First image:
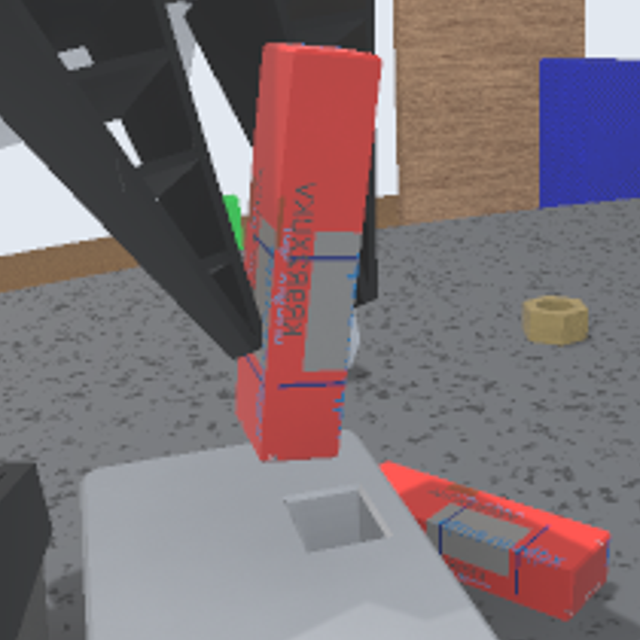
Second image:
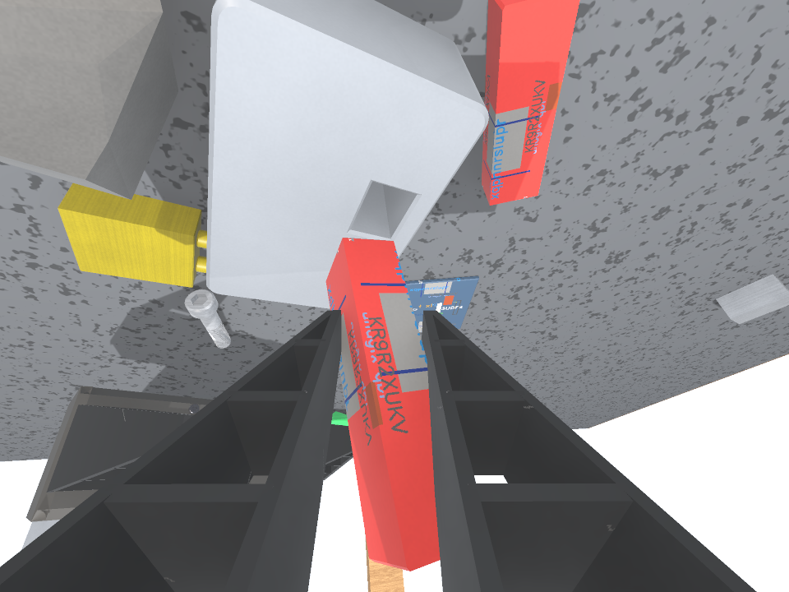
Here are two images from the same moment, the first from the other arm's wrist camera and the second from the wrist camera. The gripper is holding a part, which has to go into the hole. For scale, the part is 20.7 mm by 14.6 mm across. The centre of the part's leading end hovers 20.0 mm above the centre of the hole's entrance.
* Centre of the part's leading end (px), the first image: (284, 437)
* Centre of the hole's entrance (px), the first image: (335, 515)
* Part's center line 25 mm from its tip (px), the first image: (294, 310)
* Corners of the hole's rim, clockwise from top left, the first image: (287, 498), (357, 485), (387, 534), (311, 549)
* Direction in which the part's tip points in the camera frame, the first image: [-0.13, 0.90, 0.41]
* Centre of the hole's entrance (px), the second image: (382, 214)
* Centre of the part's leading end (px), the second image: (357, 260)
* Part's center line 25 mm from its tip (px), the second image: (374, 338)
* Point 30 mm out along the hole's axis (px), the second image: (392, 289)
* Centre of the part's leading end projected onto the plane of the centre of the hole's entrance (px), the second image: (354, 212)
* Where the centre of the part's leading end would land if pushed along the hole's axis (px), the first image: (293, 528)
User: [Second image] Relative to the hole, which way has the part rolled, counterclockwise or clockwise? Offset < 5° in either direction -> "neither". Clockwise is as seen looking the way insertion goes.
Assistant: neither
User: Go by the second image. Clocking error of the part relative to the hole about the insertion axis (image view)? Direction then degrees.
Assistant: CCW 3 deg
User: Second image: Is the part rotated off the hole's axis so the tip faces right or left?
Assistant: Left
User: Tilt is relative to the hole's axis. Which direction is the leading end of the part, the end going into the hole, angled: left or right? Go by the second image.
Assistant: left
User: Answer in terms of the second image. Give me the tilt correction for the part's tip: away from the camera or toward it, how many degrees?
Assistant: Away from the camera, 6°
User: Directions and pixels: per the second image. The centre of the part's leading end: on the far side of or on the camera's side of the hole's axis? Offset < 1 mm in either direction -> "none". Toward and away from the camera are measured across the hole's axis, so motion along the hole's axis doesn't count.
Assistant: Camera's side
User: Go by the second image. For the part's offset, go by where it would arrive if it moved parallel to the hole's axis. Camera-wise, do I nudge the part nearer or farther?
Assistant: farther
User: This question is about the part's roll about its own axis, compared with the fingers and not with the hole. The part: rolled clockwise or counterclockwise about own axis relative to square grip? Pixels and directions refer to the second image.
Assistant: Clockwise
